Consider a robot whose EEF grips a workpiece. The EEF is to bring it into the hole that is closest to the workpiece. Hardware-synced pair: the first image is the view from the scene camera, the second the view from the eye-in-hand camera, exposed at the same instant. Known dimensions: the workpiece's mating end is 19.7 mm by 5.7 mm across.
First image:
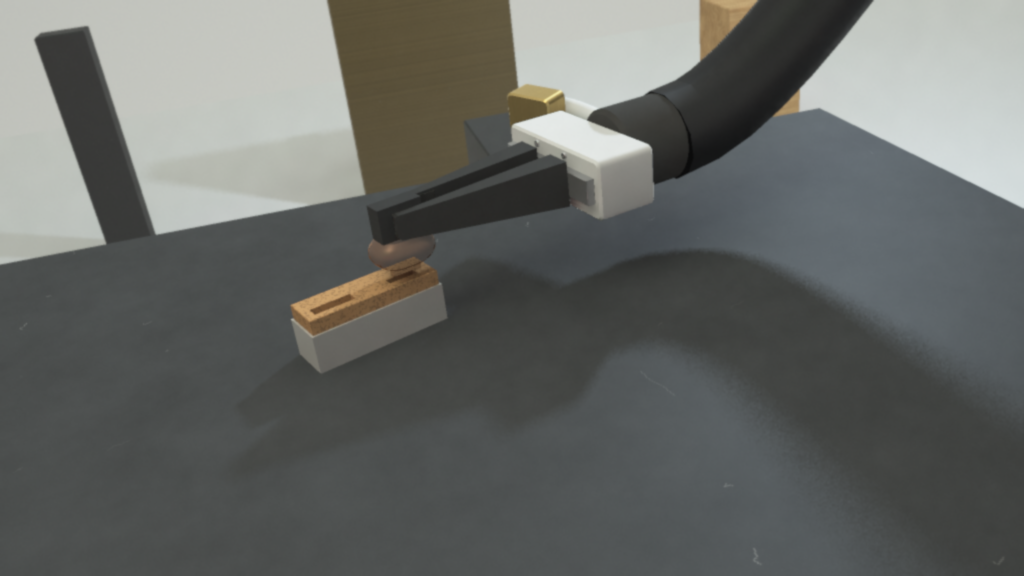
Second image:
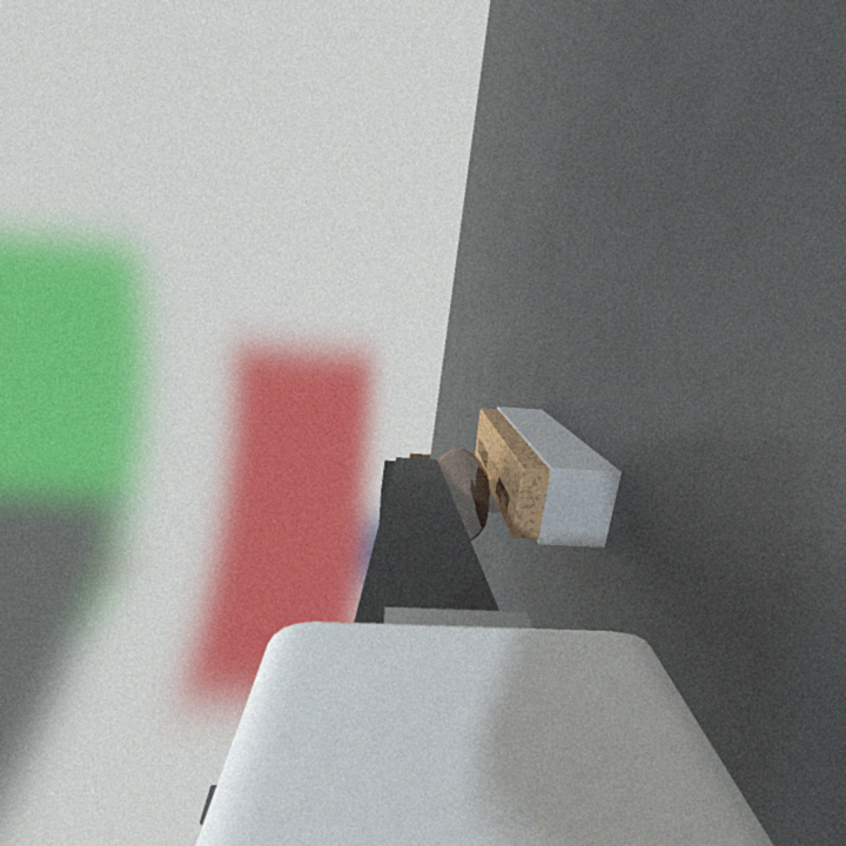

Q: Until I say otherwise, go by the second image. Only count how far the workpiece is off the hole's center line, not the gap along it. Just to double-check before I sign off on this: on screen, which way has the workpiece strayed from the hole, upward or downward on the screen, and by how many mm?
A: Downward, 1.6 mm

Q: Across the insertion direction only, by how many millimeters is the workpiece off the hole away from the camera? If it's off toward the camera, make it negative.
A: -3.8 mm
